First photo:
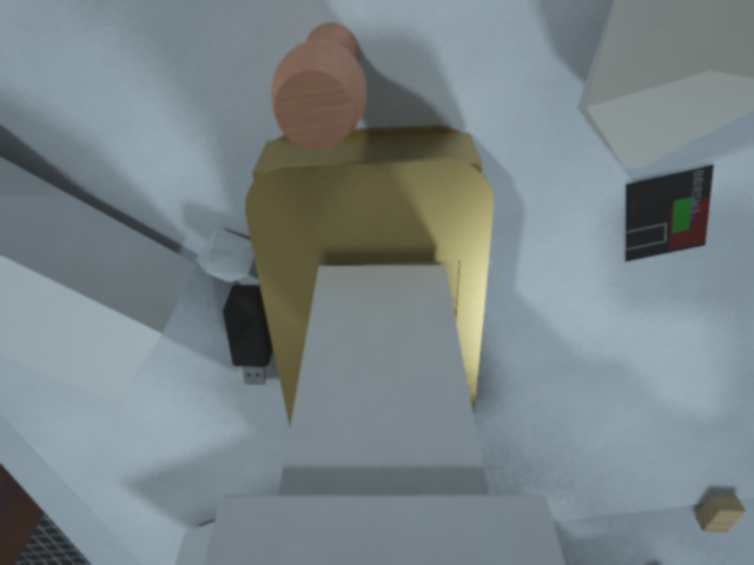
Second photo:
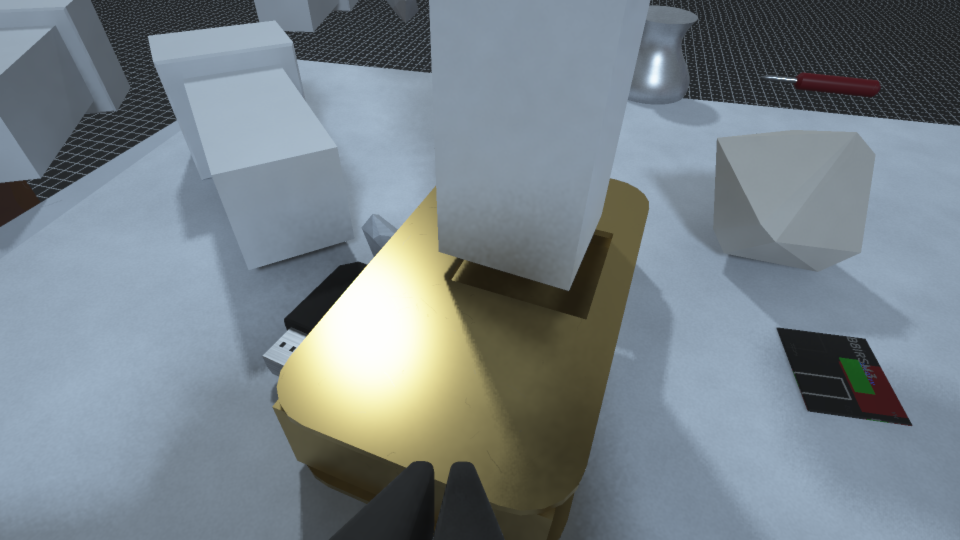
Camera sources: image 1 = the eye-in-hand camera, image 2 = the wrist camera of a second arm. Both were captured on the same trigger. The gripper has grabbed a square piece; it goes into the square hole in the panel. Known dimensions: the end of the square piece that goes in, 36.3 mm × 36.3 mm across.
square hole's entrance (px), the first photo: (397, 312)
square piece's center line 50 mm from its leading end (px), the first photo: (383, 450)
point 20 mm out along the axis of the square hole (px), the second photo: (543, 196)
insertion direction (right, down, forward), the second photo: [-0.02, 0.74, 0.67]
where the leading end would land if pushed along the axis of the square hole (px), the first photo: (382, 306)
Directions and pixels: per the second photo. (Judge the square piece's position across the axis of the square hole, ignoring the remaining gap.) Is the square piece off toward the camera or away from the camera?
away from the camera
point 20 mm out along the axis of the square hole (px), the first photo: (399, 356)
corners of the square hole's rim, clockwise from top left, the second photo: (496, 205), (613, 233), (586, 319), (448, 279)
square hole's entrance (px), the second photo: (535, 255)
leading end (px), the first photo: (382, 315)
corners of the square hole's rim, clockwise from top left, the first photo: (332, 264), (460, 260), (454, 354), (342, 358)
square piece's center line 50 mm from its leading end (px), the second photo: (543, 49)
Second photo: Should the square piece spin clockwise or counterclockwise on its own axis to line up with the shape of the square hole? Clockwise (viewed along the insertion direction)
counterclockwise
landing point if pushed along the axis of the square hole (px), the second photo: (523, 245)
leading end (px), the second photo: (524, 232)
